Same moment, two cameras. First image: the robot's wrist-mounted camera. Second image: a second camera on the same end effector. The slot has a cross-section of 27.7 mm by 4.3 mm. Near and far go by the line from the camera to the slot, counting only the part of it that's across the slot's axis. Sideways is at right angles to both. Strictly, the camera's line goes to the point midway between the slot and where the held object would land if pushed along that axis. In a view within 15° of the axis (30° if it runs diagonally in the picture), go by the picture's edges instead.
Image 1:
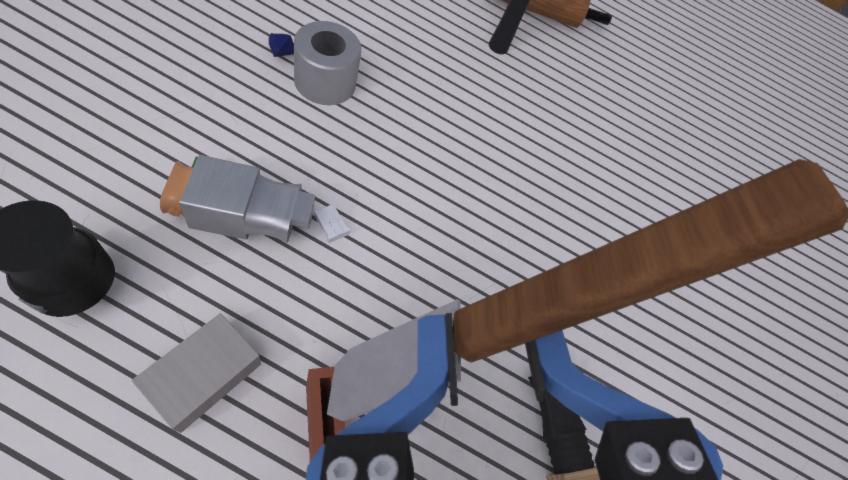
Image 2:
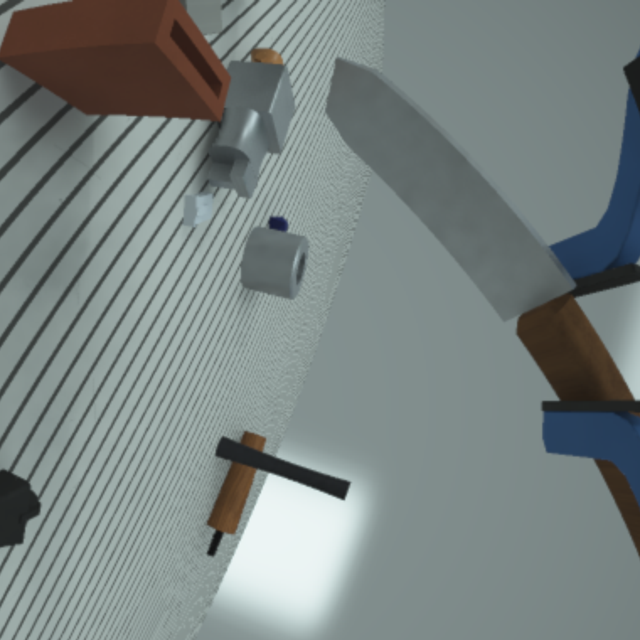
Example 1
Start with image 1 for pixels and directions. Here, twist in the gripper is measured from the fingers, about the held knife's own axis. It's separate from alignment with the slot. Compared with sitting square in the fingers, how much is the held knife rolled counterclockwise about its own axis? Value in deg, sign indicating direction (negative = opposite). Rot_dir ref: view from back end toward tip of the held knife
-6

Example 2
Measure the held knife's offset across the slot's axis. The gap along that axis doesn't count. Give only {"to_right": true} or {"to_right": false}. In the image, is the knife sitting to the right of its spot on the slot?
{"to_right": false}

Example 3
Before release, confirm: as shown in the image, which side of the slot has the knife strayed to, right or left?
Left

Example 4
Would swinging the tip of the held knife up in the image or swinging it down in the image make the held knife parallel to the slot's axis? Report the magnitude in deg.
Up, 7°

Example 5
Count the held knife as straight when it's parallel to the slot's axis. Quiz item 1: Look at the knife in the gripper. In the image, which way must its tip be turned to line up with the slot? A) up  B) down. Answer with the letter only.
A

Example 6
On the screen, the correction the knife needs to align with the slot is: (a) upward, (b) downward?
(b) downward

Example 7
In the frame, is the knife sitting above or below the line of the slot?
Above

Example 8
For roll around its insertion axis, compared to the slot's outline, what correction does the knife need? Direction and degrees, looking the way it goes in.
Counterclockwise 18°

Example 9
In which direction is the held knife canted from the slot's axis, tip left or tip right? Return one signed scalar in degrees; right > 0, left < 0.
-33

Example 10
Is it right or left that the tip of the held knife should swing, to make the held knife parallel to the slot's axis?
Right

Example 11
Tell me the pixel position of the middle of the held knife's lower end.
(331, 389)

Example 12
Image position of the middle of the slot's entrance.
(327, 414)

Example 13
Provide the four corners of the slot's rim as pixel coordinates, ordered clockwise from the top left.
(319, 378), (330, 377), (336, 453), (324, 455)

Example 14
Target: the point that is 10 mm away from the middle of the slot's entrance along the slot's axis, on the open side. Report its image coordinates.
(329, 411)

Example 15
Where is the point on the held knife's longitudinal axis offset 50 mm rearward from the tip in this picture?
(442, 344)

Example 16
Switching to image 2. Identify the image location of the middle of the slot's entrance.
(199, 62)

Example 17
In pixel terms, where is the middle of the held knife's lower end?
(331, 85)

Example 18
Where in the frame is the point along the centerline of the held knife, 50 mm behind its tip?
(516, 278)

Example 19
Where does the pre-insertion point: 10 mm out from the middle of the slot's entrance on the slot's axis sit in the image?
(246, 64)

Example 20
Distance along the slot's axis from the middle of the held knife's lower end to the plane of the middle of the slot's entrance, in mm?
26 mm

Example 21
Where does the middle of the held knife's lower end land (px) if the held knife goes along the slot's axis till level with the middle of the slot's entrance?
(207, 73)

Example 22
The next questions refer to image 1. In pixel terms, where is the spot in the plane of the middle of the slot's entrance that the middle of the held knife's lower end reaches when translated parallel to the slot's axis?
(326, 401)
